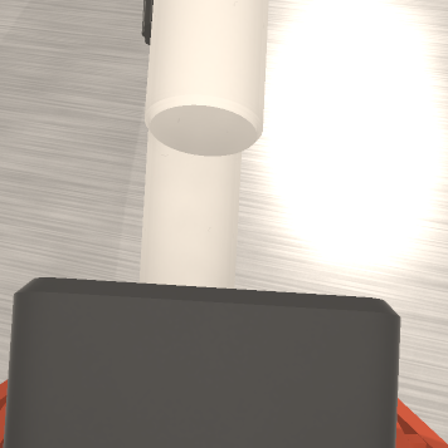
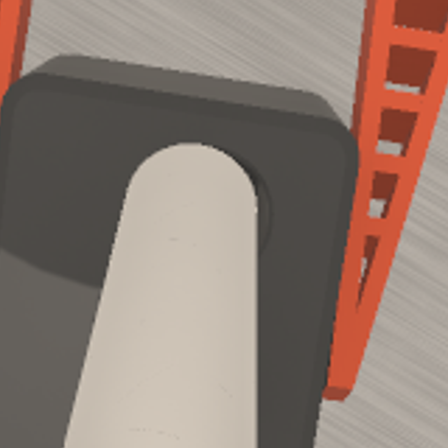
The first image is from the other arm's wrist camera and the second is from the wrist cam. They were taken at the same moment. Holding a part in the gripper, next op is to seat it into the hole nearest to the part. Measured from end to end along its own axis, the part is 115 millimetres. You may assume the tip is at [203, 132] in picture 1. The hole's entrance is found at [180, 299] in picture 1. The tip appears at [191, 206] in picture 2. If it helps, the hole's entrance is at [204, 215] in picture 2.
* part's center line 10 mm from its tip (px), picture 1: [207, 67]
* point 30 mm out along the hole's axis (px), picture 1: [192, 92]
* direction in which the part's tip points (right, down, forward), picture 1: [-0.03, 0.98, -0.20]
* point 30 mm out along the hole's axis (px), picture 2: [202, 249]
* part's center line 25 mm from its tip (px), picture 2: [183, 267]
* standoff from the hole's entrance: 23.0 mm
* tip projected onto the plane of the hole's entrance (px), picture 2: [193, 184]
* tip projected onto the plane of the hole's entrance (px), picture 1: [194, 296]
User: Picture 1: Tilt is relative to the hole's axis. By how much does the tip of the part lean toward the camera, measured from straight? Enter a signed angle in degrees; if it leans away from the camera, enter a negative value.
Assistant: 8°
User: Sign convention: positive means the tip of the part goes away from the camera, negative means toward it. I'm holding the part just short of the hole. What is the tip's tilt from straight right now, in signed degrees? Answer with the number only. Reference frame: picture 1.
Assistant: -8
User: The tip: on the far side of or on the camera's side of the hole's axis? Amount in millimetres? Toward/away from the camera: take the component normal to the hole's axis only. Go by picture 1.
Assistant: camera's side, 4.1 mm
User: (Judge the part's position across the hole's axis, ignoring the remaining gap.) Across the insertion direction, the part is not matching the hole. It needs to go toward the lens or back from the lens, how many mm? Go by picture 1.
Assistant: Back from the lens, 4.1 mm.
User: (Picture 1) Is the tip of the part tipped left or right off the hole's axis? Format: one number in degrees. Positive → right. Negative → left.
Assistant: 0
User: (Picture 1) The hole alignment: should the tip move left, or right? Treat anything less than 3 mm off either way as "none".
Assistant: none
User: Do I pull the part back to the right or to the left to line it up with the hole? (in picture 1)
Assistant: left
